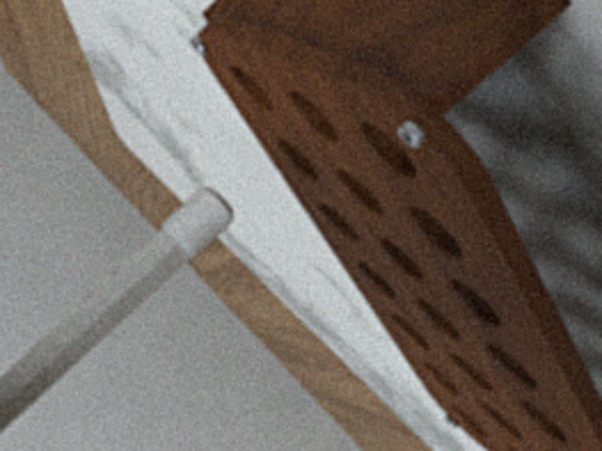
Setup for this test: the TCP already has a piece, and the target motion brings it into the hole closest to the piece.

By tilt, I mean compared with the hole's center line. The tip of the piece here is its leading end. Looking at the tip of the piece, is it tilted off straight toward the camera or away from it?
Away
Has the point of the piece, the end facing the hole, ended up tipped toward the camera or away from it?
Away from it
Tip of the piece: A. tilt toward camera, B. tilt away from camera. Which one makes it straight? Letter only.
A
